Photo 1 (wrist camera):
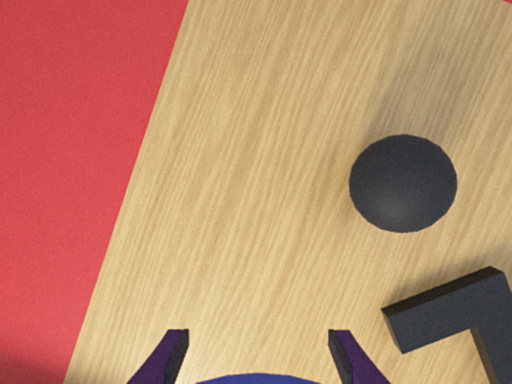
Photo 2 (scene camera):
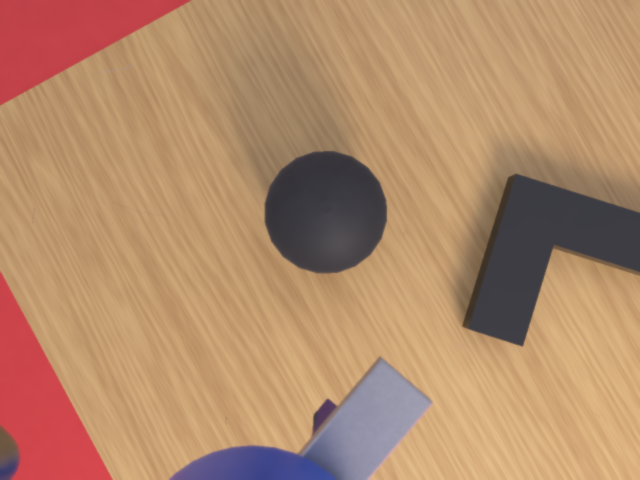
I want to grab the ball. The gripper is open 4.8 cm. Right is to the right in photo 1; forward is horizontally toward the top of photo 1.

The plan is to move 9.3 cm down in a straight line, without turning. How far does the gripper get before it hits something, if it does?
All the way
